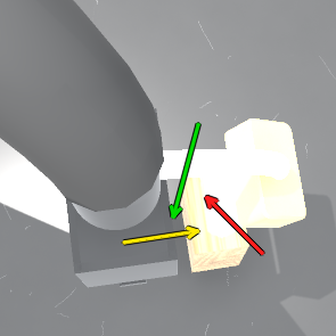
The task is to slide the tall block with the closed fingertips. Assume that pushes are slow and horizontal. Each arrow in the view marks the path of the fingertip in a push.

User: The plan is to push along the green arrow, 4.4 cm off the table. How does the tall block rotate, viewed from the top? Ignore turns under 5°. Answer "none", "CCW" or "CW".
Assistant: CCW
